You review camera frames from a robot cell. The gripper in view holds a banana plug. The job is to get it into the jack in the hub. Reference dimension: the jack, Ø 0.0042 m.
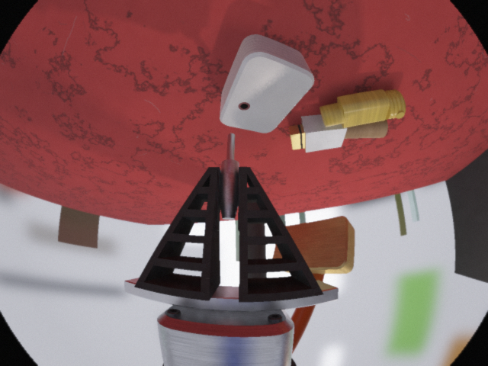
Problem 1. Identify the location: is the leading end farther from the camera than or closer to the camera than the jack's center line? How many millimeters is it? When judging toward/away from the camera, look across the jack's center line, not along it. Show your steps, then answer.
Leading end at (231, 134), jack at (244, 106)
Gap along the axis ≈ 11.8 mm
Pushed straight in, it lands at (231, 118)
Its miss has a component of 12.2 px farther from the camera
Scale that way ≈ 1.19 px/mm
Offset = 12.2 / 1.19 = 10.3 mm
=> 10.3 mm farther

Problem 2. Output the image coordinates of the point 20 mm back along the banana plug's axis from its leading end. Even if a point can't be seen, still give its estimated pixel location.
(230, 167)

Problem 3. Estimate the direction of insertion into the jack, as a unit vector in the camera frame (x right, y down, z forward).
[-0.02, -0.94, 0.33]

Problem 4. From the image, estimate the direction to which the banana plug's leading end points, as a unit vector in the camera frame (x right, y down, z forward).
[0.00, -0.93, 0.36]

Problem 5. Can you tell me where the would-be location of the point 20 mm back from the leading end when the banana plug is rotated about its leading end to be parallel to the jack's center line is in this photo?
(231, 167)
